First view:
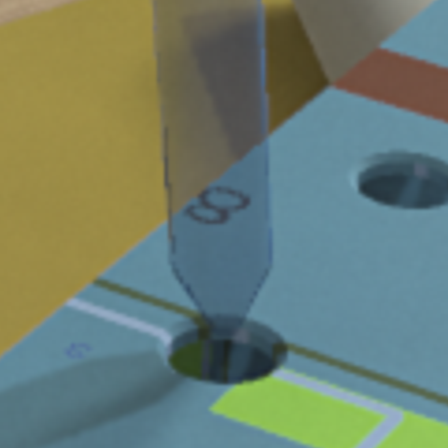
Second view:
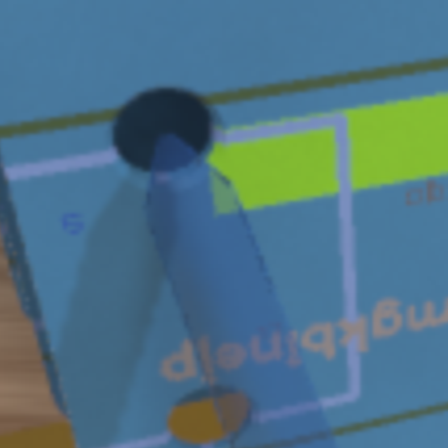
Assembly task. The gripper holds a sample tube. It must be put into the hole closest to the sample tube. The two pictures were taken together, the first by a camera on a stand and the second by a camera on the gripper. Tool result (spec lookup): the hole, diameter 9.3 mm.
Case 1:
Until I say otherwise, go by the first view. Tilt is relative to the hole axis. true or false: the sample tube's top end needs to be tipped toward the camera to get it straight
false

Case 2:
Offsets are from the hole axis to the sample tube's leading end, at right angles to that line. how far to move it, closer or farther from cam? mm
closer, 0.7 mm

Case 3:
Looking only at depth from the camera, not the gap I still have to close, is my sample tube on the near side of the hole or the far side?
It's on the far side.

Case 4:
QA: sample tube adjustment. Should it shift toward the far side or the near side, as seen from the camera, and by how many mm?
Near side, 0.7 mm

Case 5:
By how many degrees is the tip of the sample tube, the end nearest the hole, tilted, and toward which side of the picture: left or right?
5° to the right

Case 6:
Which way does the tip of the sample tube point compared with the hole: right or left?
Right
